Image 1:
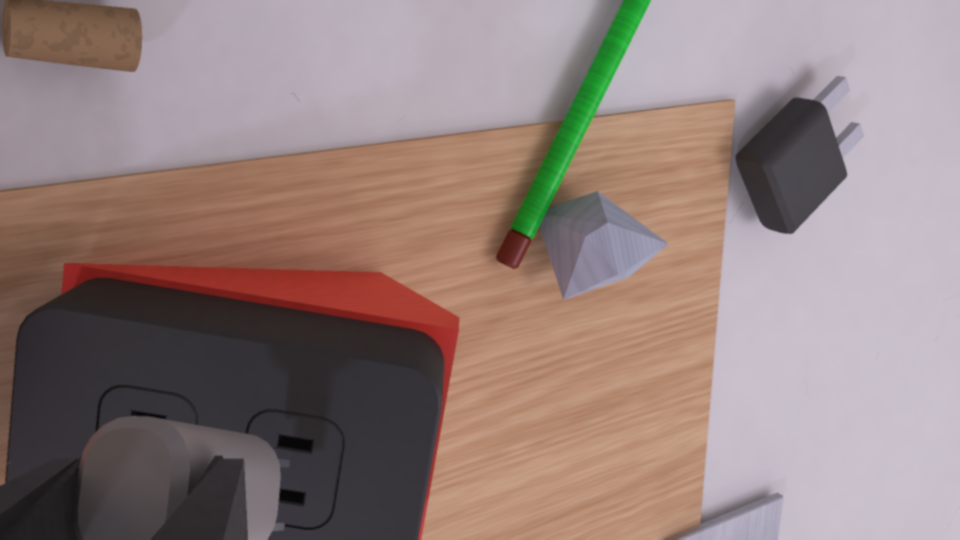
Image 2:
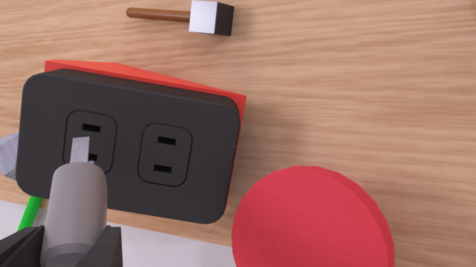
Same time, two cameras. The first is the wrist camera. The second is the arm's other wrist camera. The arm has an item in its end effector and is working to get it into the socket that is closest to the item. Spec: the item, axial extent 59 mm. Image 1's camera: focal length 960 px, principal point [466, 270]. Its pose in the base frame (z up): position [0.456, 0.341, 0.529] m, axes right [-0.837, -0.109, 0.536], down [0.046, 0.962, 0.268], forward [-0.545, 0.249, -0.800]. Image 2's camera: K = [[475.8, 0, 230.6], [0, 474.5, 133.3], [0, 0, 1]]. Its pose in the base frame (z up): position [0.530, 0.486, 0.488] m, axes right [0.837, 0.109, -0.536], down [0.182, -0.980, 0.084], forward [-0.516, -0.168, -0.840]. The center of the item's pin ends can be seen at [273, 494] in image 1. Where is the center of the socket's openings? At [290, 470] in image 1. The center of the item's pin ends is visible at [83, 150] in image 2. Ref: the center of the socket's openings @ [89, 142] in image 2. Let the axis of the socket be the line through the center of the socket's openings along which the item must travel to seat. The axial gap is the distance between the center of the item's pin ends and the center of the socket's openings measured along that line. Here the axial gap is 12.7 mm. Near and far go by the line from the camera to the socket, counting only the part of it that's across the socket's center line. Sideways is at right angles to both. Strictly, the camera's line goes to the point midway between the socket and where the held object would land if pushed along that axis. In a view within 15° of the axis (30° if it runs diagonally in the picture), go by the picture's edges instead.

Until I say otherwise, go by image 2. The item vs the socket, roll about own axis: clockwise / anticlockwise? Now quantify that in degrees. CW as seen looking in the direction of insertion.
anticlockwise, 10°

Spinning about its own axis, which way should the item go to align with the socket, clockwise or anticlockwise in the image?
It should go clockwise.

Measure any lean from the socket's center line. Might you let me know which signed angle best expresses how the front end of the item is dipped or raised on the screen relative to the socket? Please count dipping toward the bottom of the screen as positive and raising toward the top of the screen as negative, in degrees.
-25°

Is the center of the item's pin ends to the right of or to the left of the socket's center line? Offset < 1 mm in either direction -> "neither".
right

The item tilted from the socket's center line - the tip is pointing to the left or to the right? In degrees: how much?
left, 11°

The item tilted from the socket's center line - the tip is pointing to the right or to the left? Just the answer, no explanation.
left

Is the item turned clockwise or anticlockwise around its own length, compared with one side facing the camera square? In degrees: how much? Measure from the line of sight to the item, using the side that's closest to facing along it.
anticlockwise, 12°
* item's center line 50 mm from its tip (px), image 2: [75, 248]
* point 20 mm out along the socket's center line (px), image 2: [74, 154]
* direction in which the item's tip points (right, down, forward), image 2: [-0.19, -0.60, 0.78]
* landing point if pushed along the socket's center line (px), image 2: [92, 143]
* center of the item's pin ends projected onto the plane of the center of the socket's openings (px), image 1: [284, 469]
